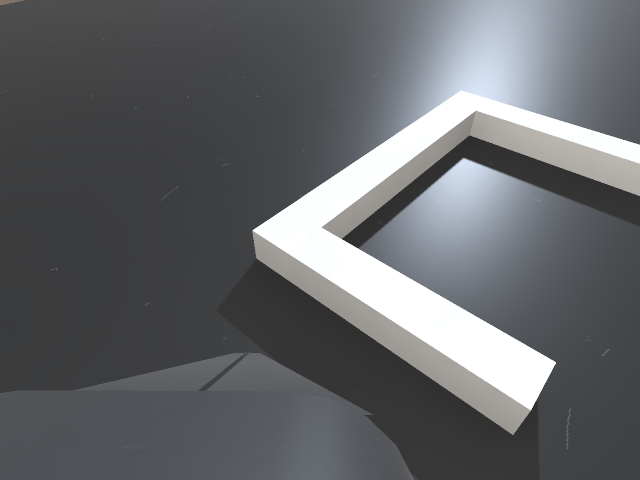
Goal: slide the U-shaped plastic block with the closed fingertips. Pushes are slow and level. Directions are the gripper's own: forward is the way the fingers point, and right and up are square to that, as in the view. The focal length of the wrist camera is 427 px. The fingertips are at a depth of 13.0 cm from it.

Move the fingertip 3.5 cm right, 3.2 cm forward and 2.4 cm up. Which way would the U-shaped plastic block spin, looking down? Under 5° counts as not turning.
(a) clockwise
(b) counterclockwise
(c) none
c
